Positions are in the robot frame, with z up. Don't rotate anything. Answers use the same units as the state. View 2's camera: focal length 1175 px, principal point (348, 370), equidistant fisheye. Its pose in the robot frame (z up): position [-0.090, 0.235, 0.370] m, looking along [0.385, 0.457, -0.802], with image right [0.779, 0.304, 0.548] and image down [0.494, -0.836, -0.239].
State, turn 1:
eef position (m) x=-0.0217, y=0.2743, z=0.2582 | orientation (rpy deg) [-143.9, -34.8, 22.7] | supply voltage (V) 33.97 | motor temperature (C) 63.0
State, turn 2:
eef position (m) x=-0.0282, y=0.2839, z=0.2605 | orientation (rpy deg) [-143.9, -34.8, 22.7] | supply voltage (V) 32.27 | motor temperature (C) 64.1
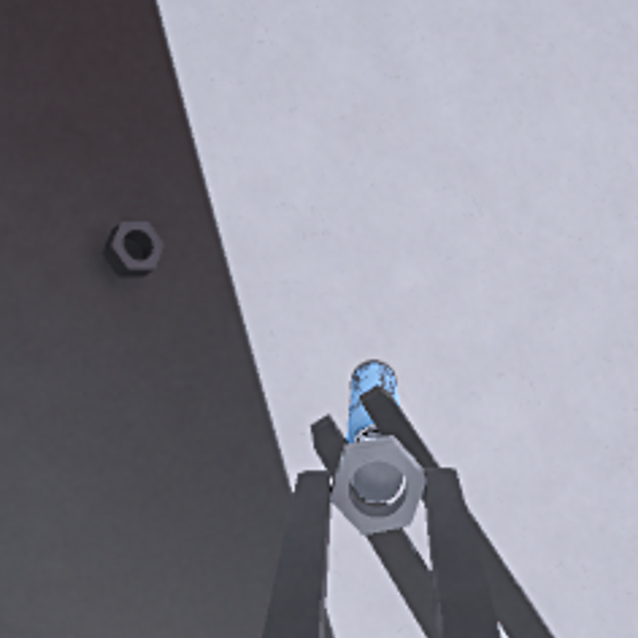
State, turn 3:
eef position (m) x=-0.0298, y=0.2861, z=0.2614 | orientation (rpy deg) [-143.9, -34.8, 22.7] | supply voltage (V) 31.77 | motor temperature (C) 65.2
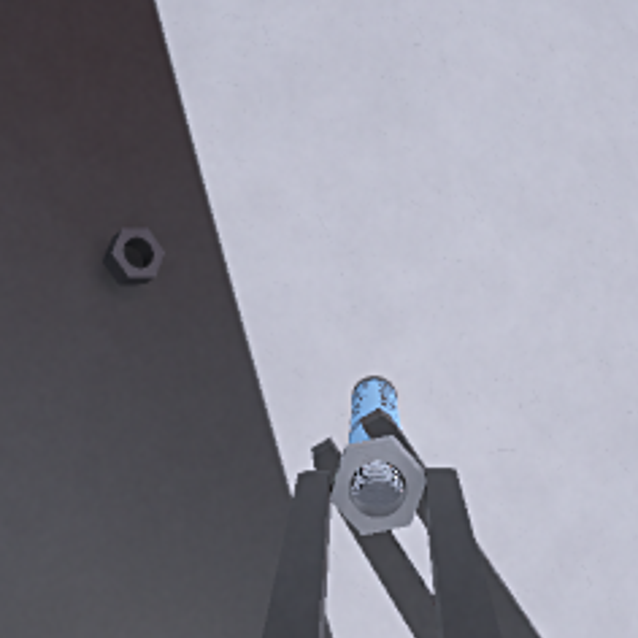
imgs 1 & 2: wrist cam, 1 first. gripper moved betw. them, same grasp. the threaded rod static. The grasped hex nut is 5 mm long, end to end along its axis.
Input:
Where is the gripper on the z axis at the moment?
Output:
0.2614 m

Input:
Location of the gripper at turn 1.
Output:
x=-0.0217, y=0.2743, z=0.2582
